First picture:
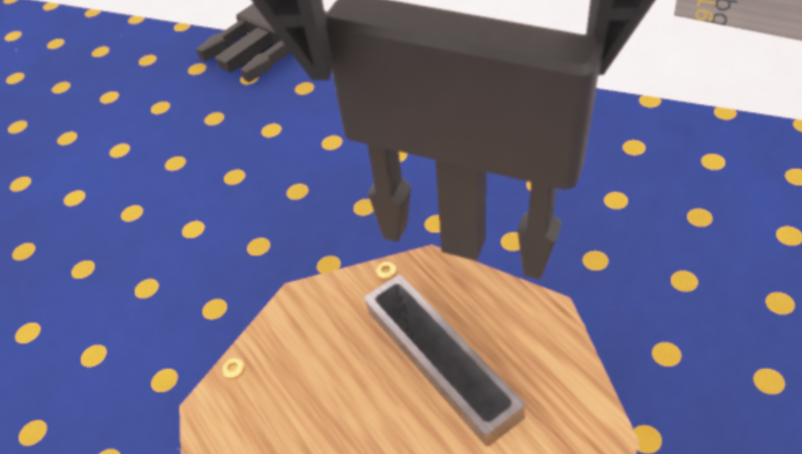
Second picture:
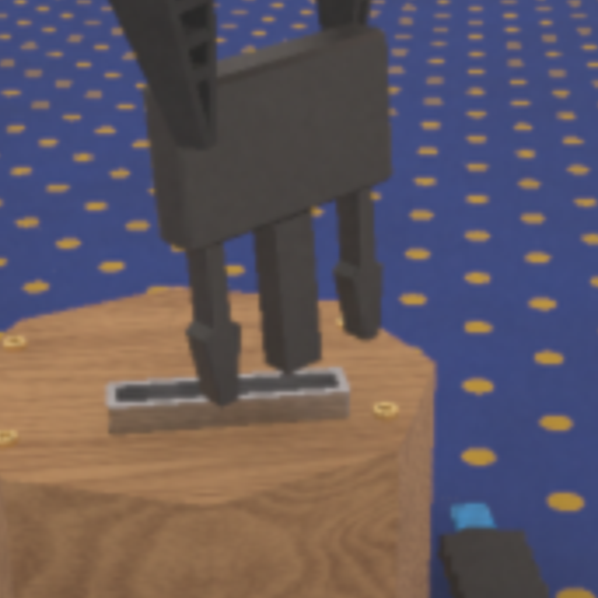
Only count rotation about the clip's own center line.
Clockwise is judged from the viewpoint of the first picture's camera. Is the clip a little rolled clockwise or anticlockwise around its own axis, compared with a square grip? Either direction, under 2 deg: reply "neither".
Clockwise
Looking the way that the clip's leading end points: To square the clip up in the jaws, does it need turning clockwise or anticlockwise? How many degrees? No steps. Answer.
Anticlockwise, 19 deg
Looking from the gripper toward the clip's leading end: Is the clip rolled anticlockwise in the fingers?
No
